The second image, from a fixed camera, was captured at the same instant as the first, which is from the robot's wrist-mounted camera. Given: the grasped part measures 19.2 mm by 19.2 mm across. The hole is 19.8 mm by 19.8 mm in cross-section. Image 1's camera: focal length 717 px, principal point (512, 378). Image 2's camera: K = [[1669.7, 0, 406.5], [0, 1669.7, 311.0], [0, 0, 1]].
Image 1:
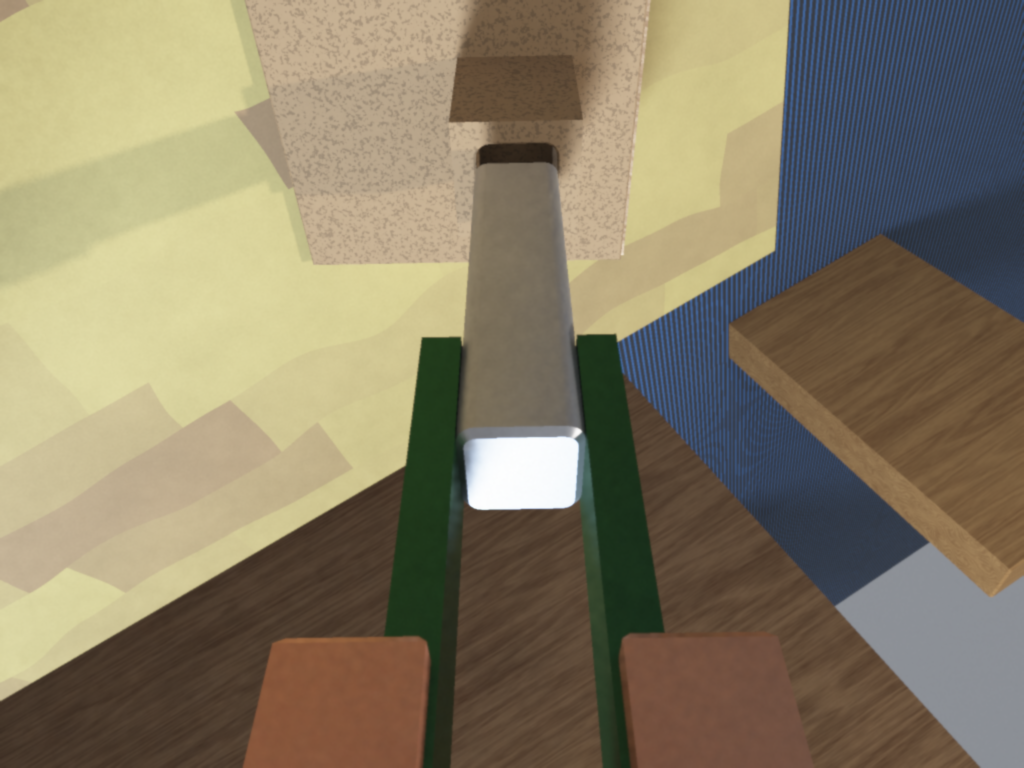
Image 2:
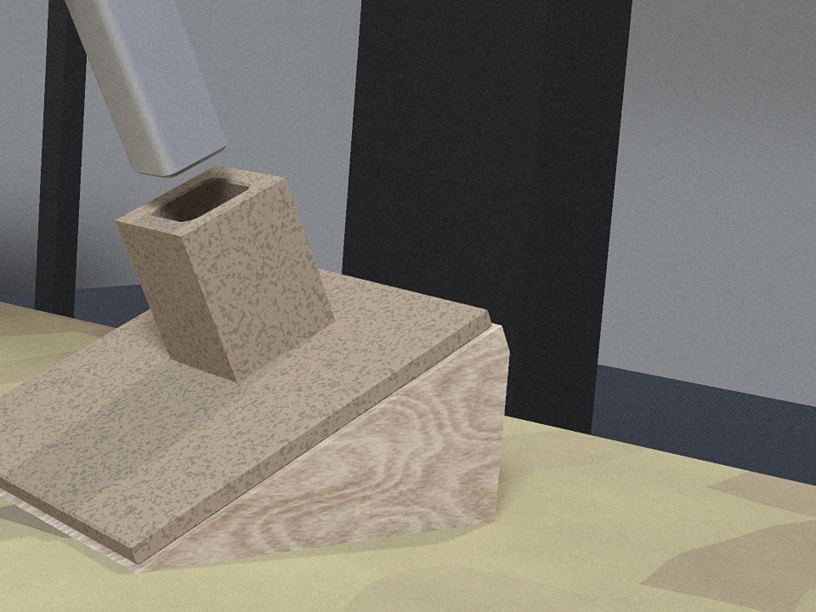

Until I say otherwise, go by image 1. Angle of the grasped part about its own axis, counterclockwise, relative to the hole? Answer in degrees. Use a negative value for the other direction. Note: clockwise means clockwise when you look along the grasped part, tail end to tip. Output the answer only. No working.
0
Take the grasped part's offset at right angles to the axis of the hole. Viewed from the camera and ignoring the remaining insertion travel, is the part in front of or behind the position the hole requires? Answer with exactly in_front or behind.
in_front
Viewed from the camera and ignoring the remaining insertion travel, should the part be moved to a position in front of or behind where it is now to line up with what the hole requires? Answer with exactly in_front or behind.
behind
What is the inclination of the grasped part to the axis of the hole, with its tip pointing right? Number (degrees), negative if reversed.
0
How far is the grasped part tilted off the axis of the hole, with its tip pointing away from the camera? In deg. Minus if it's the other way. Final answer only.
1
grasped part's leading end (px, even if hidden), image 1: (516, 198)
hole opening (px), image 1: (516, 182)
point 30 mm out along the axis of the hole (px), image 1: (518, 251)
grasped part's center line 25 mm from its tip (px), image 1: (517, 257)
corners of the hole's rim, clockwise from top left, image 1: (474, 145), (557, 143), (555, 215), (479, 217)
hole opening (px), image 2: (199, 199)
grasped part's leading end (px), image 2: (181, 160)
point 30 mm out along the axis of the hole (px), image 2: (156, 85)
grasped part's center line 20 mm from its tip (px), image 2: (152, 84)
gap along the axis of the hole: 10.2 mm
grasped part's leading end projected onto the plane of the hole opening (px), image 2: (195, 198)
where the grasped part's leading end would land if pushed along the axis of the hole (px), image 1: (516, 176)
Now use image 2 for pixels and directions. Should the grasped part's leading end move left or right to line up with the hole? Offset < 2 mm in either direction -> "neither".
neither
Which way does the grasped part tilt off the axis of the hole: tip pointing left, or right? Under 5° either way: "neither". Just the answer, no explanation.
neither
